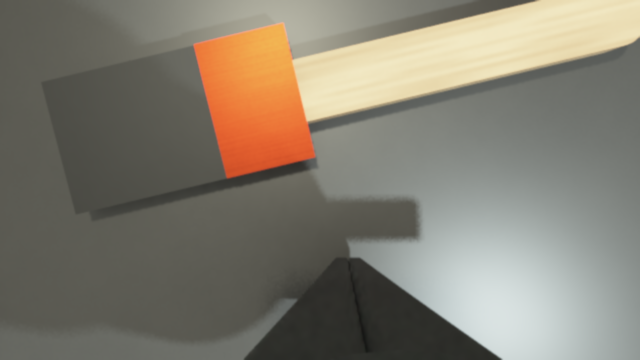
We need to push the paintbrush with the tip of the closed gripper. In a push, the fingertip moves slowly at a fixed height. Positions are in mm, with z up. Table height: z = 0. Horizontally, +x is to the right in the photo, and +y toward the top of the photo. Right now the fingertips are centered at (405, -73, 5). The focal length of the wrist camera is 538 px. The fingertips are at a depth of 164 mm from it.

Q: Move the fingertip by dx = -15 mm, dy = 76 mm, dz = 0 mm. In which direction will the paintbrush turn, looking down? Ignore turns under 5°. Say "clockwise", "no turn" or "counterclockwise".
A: no turn

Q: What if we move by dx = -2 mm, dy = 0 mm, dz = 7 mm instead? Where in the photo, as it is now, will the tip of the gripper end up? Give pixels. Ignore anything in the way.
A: (343, 288)

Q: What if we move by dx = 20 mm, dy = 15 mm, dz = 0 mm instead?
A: (414, 233)

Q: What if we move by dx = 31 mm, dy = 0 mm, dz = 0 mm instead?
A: (449, 282)
